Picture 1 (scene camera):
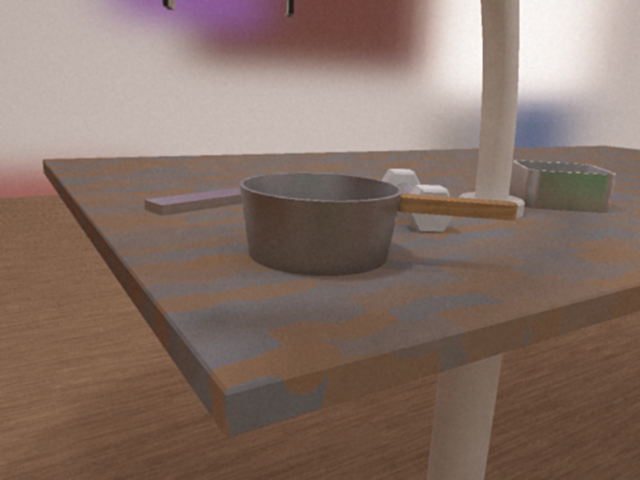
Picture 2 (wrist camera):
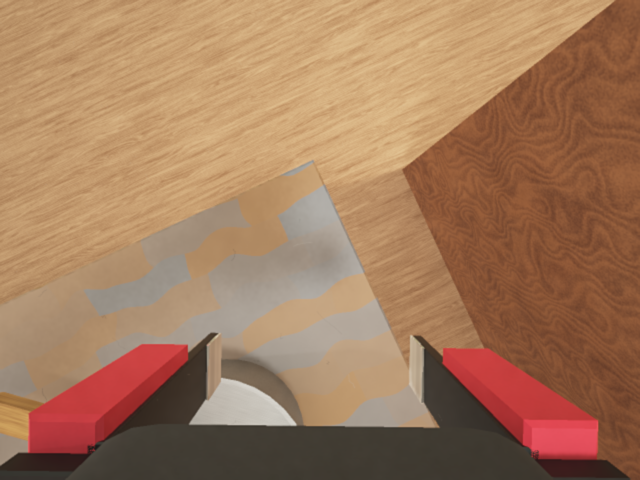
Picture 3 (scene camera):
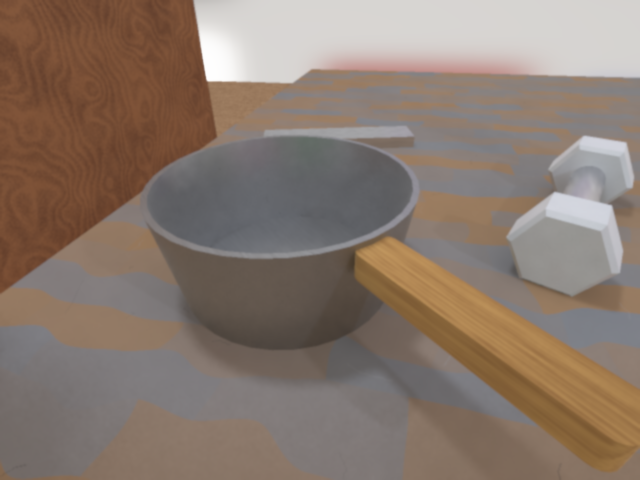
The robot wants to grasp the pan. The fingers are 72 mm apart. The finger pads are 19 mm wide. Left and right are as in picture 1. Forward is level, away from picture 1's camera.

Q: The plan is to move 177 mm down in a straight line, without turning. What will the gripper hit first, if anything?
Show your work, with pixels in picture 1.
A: Path of the gripper's tip: (230, 11) to (230, 272)
Height above the table: 203 mm to 26 mm
Nothing is in the way.
Answer: Nothing
